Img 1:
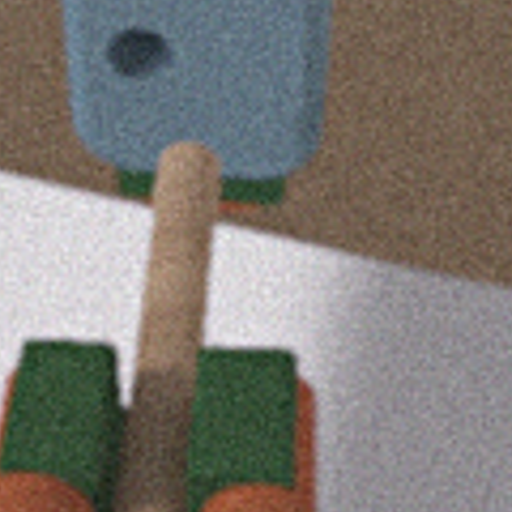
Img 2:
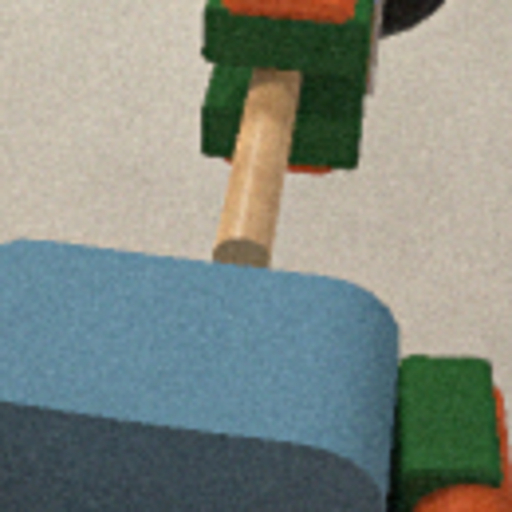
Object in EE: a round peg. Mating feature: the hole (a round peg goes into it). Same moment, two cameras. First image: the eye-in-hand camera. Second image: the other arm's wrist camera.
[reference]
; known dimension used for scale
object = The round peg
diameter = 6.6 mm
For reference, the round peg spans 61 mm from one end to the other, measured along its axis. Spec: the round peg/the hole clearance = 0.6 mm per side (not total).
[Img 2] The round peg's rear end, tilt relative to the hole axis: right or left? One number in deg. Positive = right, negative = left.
-1.2
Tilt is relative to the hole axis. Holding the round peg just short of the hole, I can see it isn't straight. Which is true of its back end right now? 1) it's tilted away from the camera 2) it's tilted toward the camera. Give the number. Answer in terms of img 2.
1
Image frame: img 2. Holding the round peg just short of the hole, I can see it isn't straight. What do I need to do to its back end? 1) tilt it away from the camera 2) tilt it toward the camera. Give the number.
2
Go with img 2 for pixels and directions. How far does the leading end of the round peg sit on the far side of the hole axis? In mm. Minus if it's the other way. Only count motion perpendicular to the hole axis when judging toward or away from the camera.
8
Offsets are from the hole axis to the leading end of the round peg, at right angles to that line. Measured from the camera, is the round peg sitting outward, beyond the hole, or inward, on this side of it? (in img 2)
Outward
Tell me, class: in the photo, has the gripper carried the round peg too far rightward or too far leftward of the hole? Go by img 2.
It has carried it too far rightward.
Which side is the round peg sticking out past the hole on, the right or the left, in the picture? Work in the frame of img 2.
right
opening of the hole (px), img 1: (140, 55)
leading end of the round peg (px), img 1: (190, 166)
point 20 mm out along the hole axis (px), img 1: (111, 167)
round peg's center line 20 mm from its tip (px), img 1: (175, 296)
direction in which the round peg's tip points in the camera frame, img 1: [-0.01, -0.57, 0.82]
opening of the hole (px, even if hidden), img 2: (198, 311)
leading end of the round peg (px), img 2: (241, 260)
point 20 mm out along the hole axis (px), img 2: (230, 186)
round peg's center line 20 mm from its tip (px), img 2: (261, 158)
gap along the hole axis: 17 mm
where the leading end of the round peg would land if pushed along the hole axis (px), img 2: (216, 368)
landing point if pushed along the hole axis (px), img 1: (208, 71)
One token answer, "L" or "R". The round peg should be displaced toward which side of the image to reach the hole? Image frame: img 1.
L
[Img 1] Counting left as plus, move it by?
8 mm
